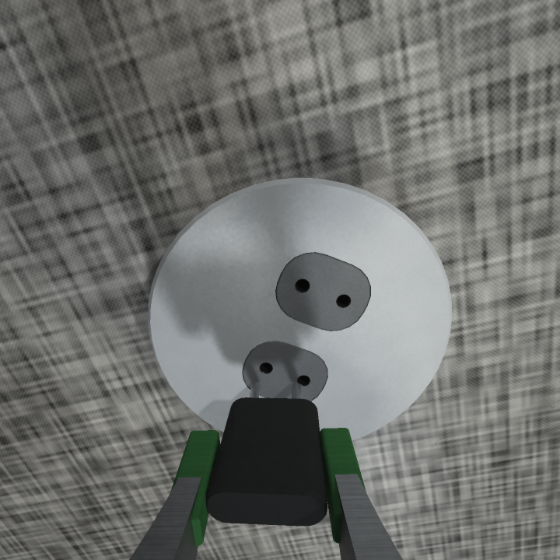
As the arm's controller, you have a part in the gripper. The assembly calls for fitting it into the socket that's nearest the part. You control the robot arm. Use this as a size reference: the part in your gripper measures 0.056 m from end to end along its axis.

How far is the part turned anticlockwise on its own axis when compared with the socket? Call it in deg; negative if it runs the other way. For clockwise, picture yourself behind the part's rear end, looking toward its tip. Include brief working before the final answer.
Across its tip, its midline runs from [251, 385] to [300, 386]
Matched to the socket, that would run from [253, 377] to [299, 393]
So it's rolled about 22° anticlockwise
Final answer: 22

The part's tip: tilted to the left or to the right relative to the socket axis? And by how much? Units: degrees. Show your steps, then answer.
Tip at [276, 385]
50 mm back along its center line: [267, 490]
If it were straight, that would be at [272, 492]
The difference has a component of 5.2 px to the left
At about 3.21 px/mm, that's 5.2 / 3.21 = 1.6 mm
Its rear end leans asin(1.6 / 50) = 2° that way, so its tip points to the right
Final answer: right, 2°

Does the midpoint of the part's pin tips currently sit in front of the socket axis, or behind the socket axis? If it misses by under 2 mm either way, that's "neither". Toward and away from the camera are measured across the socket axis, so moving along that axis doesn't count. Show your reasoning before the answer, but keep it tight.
Tip at [276, 385], socket at [285, 374]
Gap along the axis ≈ 1.7 mm
Pushed straight in, it lands at [276, 383]
Its miss has a component of 9.0 px away from the viewer
Scale that way ≈ 1.76 px/mm
Offset = 9.0 / 1.76 = 5.1 mm
Final answer: behind

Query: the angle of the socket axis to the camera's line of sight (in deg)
37°

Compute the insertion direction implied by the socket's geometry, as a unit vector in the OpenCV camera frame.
[0.01, -0.33, 0.94]
